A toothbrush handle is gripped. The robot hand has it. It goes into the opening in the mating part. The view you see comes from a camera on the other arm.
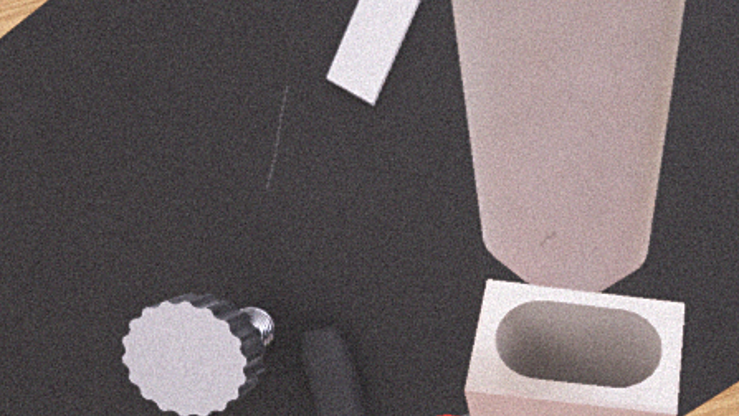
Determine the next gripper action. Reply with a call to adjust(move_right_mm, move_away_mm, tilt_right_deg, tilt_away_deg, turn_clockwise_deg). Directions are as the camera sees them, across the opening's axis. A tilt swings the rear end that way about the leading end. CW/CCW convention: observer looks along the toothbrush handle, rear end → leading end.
adjust(1.3, 0.0, 0, 0, 0)
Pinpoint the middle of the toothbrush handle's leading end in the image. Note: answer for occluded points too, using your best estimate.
(565, 272)
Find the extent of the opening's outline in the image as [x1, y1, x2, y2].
[495, 300, 661, 387]
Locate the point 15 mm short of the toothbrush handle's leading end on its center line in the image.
(567, 134)
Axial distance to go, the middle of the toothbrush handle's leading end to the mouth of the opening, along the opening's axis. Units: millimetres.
11 mm
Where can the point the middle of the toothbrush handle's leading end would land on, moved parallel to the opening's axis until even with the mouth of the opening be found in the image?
(565, 342)
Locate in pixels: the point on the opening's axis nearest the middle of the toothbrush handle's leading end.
(581, 272)
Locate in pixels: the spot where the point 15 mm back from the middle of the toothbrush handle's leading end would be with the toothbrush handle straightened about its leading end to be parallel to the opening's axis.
(566, 134)
